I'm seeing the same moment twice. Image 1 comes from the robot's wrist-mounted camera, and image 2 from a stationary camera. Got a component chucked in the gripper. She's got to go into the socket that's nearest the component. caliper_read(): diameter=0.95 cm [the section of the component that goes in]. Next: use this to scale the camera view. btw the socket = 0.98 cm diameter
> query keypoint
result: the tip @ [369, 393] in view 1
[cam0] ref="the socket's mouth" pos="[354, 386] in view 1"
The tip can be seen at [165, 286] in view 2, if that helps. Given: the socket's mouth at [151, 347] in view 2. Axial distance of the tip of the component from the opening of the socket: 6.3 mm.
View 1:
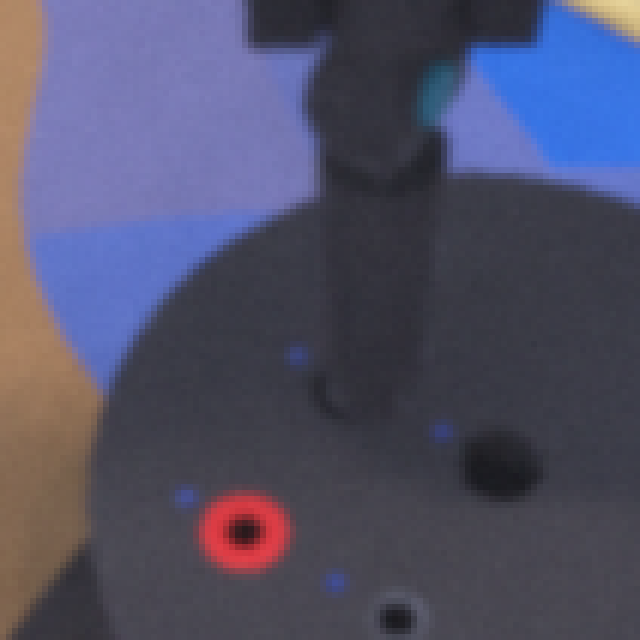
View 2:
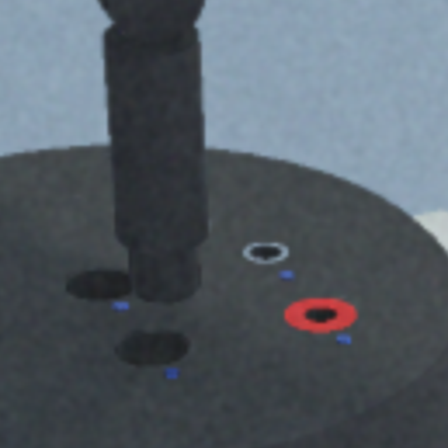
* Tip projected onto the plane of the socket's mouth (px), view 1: [366, 423]
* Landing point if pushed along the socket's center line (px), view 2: [167, 329]
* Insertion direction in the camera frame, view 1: [0.01, 0.41, 0.91]
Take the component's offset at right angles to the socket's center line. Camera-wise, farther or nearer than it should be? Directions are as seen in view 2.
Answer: Farther
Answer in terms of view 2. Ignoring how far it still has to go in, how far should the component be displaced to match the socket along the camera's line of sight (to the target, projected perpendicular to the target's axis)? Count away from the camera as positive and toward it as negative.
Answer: -5 mm
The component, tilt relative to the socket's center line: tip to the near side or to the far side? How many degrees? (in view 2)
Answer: Far side, 3°
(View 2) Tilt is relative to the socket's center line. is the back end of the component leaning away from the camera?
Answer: no
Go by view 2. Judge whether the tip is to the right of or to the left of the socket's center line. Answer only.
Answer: Right
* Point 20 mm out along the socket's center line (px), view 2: [144, 209]
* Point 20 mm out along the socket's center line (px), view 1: [363, 279]
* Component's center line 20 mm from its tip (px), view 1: [376, 272]
